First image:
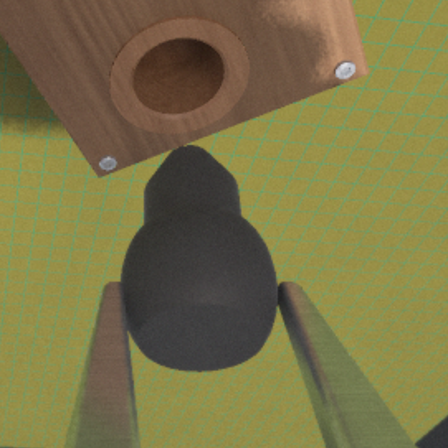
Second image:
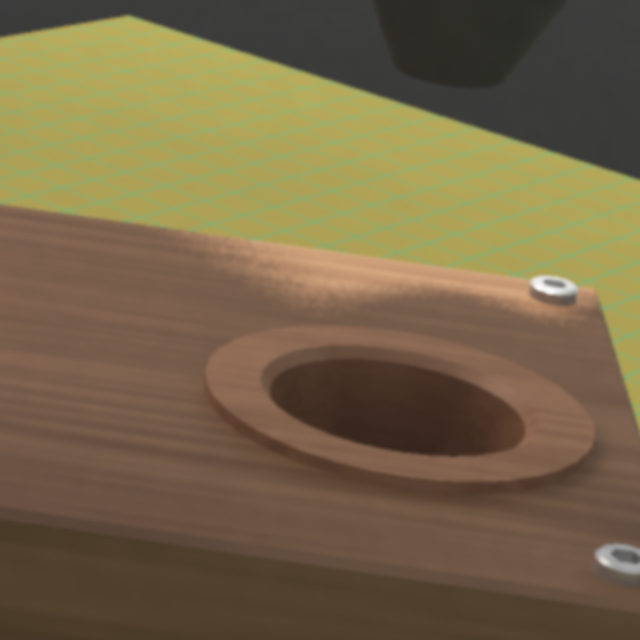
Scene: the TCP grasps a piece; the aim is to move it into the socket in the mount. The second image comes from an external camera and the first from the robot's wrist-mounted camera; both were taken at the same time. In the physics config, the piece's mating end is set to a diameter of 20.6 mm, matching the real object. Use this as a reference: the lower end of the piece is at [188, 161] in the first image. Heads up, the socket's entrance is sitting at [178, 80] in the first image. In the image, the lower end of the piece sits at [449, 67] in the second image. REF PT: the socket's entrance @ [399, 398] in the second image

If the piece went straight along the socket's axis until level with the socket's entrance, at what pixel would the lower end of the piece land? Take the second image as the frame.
[387, 400]
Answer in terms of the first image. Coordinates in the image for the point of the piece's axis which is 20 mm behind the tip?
[192, 226]
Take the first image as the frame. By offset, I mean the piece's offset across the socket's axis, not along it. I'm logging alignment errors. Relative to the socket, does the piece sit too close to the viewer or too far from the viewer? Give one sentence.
It sits too close to the viewer.
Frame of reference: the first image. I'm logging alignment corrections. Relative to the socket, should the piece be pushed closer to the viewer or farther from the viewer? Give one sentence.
It should be pushed farther from the viewer.
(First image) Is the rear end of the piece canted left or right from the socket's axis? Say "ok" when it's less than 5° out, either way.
ok
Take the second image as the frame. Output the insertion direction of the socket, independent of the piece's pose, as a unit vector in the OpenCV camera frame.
[-0.11, 0.91, 0.41]
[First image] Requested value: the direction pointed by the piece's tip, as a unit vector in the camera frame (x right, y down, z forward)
[0.07, -0.79, 0.61]
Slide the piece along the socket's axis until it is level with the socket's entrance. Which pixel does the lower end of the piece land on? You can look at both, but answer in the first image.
[173, 79]
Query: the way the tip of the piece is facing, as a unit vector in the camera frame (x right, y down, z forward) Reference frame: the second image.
[-0.09, 0.88, 0.47]
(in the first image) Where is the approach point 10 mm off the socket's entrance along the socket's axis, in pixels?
[183, 105]
